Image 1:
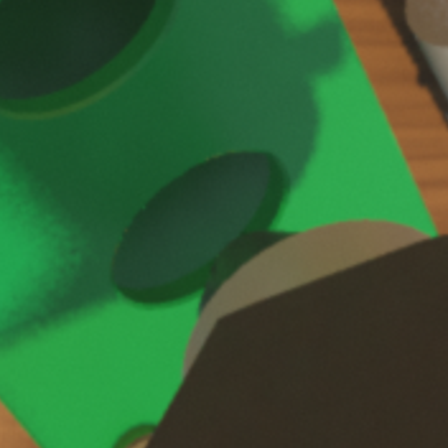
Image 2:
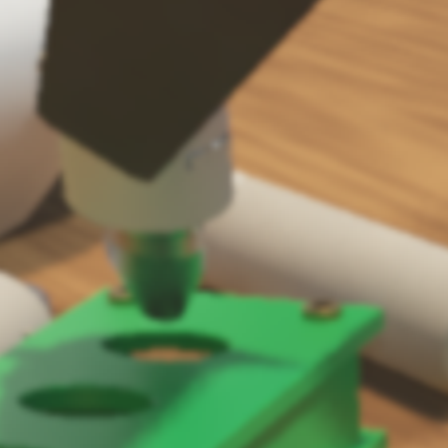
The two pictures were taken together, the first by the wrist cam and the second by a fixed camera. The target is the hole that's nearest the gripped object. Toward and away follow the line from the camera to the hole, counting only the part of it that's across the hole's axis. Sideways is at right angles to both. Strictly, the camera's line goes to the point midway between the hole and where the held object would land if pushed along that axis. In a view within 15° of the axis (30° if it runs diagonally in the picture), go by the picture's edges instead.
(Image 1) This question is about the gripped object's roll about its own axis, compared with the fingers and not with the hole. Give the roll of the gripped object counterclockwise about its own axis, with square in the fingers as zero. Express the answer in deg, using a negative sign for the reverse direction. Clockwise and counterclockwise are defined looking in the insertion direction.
-21

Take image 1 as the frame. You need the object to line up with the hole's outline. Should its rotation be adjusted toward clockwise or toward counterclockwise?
It should be adjusted toward counterclockwise.

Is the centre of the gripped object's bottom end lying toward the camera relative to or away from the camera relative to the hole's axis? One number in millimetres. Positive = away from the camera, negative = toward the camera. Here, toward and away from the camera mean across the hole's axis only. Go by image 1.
3.0

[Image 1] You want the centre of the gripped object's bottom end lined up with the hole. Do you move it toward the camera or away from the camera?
toward

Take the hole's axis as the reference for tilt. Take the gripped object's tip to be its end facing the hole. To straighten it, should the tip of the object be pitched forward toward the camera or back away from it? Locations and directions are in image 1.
The tip should be pitched forward toward the camera.

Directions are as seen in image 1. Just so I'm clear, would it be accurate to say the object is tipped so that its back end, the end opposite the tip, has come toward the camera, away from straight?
Yes
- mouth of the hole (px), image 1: [203, 229]
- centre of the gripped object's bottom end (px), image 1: [253, 257]
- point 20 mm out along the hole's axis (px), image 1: [345, 372]
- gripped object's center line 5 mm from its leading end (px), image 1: [276, 283]
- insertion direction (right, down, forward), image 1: [-0.57, -0.40, 0.72]
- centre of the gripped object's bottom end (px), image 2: [161, 311]
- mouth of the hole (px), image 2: [165, 343]
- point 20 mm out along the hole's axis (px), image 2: [156, 173]
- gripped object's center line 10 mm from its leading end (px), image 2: [153, 235]
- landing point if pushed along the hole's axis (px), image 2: [162, 335]
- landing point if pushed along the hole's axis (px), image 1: [234, 239]

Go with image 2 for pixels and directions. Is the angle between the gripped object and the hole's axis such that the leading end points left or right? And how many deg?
2° right

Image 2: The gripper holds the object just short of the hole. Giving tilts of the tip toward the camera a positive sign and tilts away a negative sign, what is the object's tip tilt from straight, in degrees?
-14°

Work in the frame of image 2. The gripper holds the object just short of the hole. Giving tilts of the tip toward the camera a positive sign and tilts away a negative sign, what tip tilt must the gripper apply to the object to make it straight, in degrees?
+14°
